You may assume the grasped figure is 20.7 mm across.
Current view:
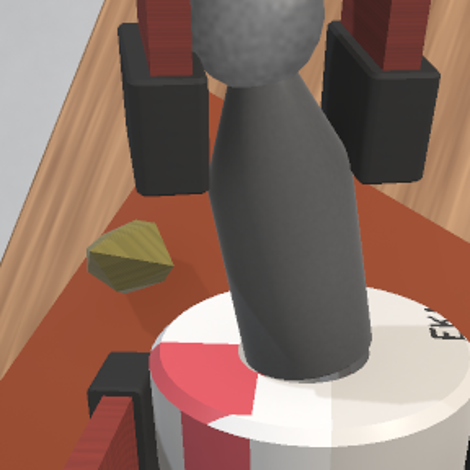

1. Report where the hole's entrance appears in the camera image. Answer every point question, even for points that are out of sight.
[303, 349]
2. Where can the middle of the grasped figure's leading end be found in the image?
[308, 346]
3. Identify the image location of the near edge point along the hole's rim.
[302, 383]
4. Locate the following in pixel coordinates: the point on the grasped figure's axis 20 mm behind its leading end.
[288, 230]
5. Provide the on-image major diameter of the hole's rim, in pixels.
131
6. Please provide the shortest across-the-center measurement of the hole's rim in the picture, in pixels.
62
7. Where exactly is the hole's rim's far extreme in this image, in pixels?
[304, 320]
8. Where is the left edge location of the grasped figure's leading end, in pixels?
[248, 353]
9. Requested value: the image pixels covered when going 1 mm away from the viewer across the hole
2.9
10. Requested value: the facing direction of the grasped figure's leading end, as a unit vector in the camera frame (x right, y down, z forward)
[0.16, 0.82, 0.55]
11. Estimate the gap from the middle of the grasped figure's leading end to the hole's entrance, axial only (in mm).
1.9
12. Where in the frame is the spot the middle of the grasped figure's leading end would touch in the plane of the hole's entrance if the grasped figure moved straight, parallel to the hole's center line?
[307, 356]
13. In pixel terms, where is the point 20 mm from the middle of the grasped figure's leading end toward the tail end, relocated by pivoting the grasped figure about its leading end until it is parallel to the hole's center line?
[311, 227]
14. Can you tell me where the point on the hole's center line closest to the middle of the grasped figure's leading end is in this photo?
[304, 339]
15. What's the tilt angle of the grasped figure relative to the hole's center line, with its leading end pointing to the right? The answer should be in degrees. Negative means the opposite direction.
9.9
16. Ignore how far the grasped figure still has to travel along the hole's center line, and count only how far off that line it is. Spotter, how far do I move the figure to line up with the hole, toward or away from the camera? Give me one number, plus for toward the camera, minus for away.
-2.3 mm
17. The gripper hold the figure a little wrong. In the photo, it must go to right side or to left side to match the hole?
Left side
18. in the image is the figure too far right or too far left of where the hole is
too far right
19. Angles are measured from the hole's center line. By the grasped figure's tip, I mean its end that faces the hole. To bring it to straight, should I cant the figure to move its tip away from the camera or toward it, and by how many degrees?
Tip toward the camera, 2.4°
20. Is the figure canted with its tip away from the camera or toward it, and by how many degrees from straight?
Tip away from the camera, 2.4°
